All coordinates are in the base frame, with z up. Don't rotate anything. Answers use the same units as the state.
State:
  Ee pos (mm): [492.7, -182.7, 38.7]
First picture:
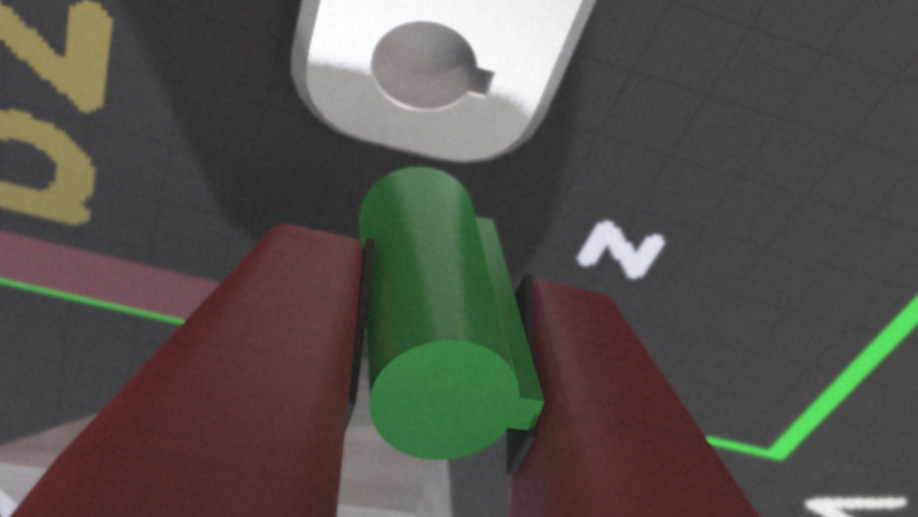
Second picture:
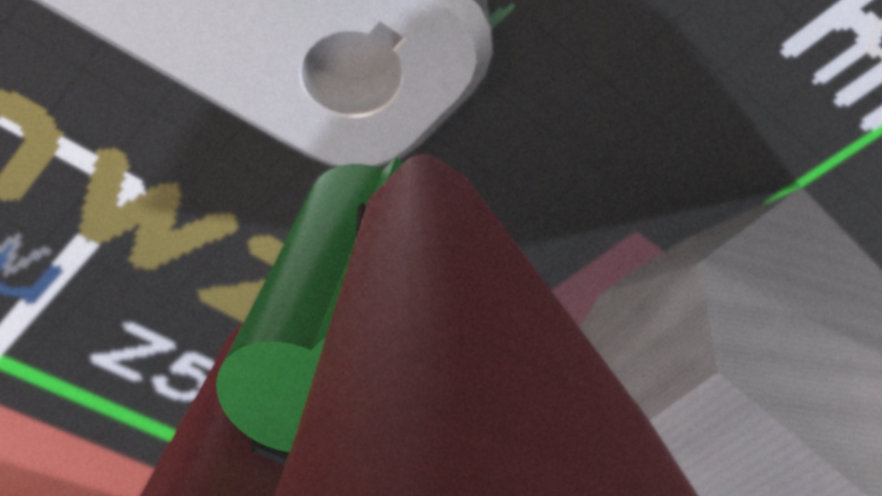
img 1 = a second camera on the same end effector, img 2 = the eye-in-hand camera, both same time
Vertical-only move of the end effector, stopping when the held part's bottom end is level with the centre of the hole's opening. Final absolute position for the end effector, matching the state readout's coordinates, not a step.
[492.7, -182.7, 17.9]
